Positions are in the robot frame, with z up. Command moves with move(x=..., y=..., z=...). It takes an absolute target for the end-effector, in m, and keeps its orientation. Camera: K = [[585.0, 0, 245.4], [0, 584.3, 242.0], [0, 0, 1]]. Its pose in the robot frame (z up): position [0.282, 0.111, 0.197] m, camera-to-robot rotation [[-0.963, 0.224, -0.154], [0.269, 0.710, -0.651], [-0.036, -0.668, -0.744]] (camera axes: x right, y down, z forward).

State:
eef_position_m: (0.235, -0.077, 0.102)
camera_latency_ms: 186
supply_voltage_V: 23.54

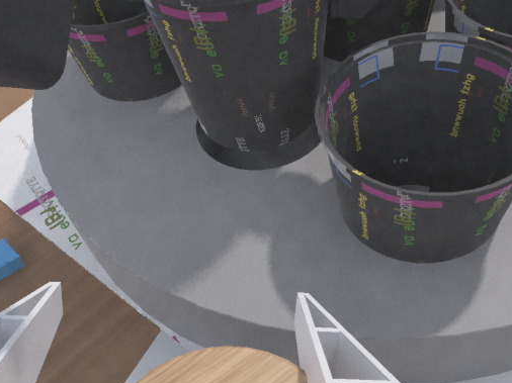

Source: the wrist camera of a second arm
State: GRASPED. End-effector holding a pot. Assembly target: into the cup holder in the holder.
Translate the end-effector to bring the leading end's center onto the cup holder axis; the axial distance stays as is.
move(x=0.235, y=-0.073, z=0.102)
